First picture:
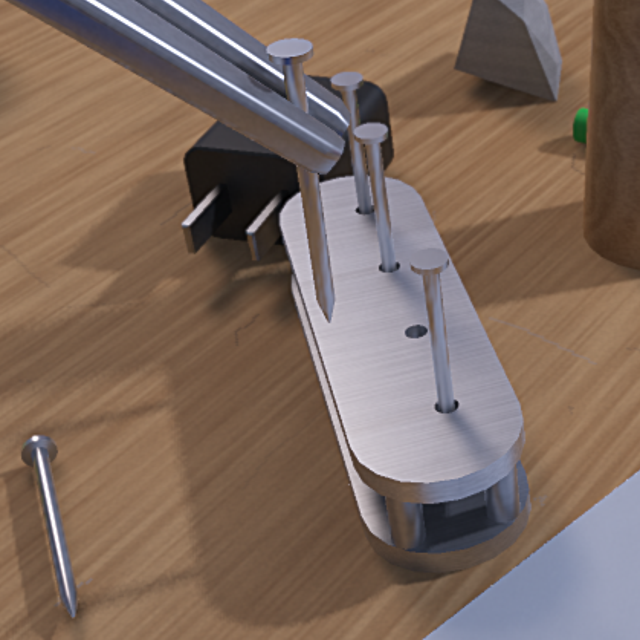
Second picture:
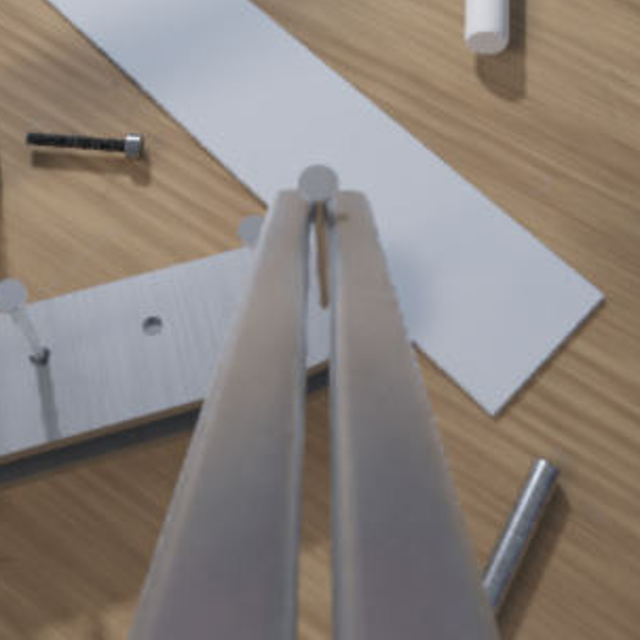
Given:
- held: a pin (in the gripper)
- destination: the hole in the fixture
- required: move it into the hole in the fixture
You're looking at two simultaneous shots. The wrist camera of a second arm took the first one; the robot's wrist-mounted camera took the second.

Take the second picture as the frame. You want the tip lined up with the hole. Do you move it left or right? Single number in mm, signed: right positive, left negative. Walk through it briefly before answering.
Tip at (324, 309), hole at (152, 326)
Gap along the axis ≈ 24.4 mm
Pushed straight in, it lands at (324, 366)
Its miss has a component of 163.8 px right
Scale that way ≈ 5.72 px/mm
Offset = 163.8 / 5.72 = 28.6 mm
Final answer: -28.6
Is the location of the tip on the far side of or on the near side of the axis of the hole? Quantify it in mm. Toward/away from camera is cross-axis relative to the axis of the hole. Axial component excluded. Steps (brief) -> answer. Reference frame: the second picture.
The second picture: tip at (324, 309), hole at (152, 326)
The first picture: tip at (329, 322), hole at (416, 331)
Let g be the gap along the axis, d the offset away from the second picture's camera, and s the offset to the right in the second picture
s ≈ 28.6 mm
In the second picture it looks -6.1 mm out along the axis: 0.4 g + 0.9 d - 0.15 s = -6.1
In the first picture it looks 2.8 mm out along the axis: 0.81 g + 0.03 d - 0.58 s = 2.8
Solving: g = 24.4 mm, d = -12.9 mm
Final answer: near side, 12.9 mm
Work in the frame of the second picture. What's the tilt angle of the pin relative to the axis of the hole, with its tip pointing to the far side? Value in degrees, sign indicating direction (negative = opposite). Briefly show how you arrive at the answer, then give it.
Tip at (324, 309)
30 mm back along its center line: (320, 217)
If it were straight, that would be at (324, 220)
The difference has a component of 3.5 px to the far side
At about 6.63 px/mm, that's 3.5 / 6.63 = 0.5 mm
Its tail end leans asin(0.5 / 30) = 1° that way, so its tip points to the near side
Final answer: -1
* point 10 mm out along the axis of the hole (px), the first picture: (409, 279)
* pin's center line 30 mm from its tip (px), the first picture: (300, 120)
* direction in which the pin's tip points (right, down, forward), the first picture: [-0.01, 0.85, 0.52]
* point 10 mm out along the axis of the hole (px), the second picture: (145, 303)
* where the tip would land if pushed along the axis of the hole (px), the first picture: (352, 461)
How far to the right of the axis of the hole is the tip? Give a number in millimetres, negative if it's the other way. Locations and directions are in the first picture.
-12.0
